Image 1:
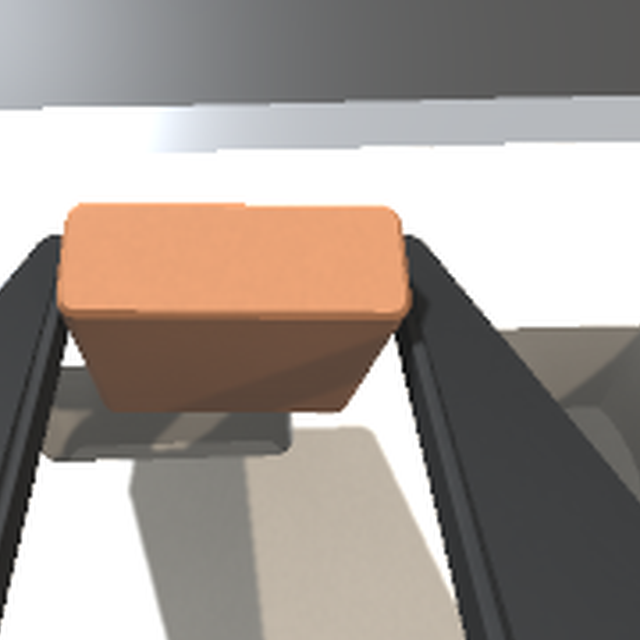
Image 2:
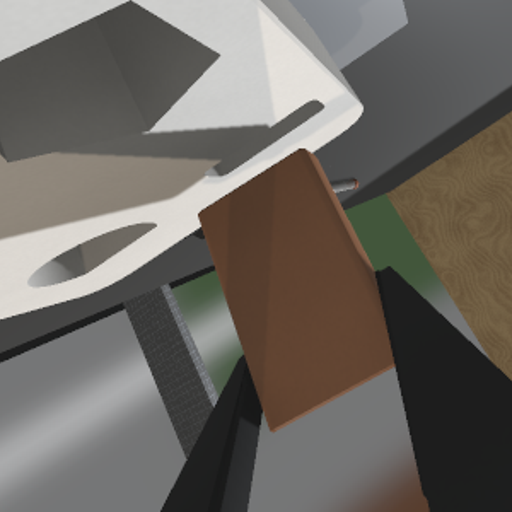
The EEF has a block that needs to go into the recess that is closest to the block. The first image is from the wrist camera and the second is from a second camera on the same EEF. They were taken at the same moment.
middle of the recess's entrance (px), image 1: (167, 409)
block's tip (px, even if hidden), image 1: (225, 369)
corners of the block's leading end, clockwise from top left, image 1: (111, 330), (340, 332), (345, 409), (105, 408)
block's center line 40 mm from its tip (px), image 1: (233, 262)
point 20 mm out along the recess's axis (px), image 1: (159, 326)
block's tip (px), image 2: (257, 184)
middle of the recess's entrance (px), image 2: (265, 140)
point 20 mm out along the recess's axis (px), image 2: (312, 224)
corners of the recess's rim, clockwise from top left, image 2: (199, 175), (313, 97), (327, 106), (223, 177)
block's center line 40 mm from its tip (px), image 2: (341, 385)
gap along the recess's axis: 7 mm
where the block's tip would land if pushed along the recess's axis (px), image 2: (242, 157)
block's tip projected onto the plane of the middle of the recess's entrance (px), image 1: (226, 394)

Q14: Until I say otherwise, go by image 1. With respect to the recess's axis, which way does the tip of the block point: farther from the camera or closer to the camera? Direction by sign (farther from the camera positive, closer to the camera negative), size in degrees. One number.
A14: 12

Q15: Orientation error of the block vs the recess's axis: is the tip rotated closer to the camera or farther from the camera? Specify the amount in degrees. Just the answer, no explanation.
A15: farther, 12°

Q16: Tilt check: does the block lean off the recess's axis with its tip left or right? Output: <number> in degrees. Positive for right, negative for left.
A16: 0

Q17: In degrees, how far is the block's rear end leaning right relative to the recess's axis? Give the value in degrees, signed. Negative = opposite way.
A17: 0

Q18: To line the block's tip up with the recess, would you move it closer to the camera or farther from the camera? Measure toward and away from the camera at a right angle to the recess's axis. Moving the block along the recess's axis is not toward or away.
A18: closer

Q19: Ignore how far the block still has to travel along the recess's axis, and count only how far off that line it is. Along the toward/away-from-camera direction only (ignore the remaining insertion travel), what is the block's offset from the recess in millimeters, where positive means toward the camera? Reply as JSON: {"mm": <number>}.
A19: {"mm": -1}

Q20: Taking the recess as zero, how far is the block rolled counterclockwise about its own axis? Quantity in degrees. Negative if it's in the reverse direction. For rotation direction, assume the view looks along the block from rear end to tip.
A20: -2

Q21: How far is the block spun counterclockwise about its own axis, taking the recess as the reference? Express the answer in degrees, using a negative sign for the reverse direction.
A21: -2

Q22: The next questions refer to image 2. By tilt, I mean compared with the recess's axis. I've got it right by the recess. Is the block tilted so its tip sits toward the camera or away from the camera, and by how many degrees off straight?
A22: Tip away from the camera, 11°
